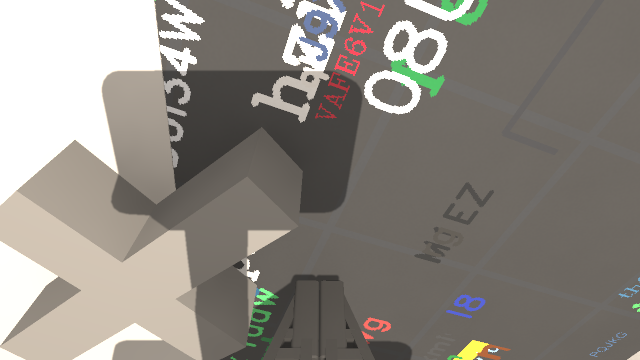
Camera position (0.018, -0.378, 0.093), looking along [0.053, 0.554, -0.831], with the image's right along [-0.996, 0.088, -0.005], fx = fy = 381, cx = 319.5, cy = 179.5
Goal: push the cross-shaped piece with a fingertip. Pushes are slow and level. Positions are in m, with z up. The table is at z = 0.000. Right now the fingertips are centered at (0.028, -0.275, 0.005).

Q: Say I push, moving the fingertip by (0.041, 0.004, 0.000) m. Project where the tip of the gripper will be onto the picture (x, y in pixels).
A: (204, 302)

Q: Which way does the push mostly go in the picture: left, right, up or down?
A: left

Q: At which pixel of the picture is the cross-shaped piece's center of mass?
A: (145, 262)

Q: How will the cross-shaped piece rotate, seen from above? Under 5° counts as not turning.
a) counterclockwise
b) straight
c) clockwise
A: c
